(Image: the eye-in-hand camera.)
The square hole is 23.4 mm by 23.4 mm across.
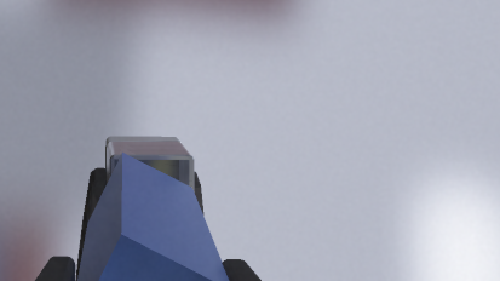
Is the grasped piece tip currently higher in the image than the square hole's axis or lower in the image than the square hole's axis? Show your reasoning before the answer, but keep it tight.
Tip at (140, 205), square hole at (151, 197)
Gap along the axis ≈ 14.2 mm
Pushed straight in, it lands at (136, 193)
Its miss has a component of 4.6 px up in the image
Scale that way ≈ 3.29 px/mm
Offset = 4.6 / 3.29 = 1.4 mm
Answer: higher
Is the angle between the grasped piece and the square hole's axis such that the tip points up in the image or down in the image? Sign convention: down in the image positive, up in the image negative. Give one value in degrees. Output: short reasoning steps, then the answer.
Tip at (140, 205)
50 mm back along its center line: (144, 263)
If it were straight, that would be at (158, 263)
The difference has a component of 0.6 px down in the image
At about 4.64 px/mm, that's 0.6 / 4.64 = 0.1 mm
Its back end leans asin(0.1 / 50) = 0° that way
Answer: 0
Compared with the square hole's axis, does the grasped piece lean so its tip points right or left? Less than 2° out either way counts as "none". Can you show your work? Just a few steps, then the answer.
Tip at (140, 205)
50 mm back along its center line: (144, 263)
If it were straight, that would be at (158, 263)
The difference has a component of 13.4 px left
At about 4.52 px/mm, that's 13.4 / 4.52 = 3.0 mm
Its back end leans asin(3.0 / 50) = 3° that way, so its tip points right
Answer: right
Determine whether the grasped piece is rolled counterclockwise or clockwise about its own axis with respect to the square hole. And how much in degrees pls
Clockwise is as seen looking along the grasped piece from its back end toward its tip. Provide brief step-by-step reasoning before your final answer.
Across its tip, its midline runs from (105, 187) to (175, 223)
Matched to the square hole, that would run from (101, 204) to (179, 205)
So it's rolled about 26° clockwise
Answer: clockwise, 26°
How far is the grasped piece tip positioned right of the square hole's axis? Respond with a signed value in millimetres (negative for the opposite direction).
-4.8
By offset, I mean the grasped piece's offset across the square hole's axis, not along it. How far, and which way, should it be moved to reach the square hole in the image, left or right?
4.8 mm right
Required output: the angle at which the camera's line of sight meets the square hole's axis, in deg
15°
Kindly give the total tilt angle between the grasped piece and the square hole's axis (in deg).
3°
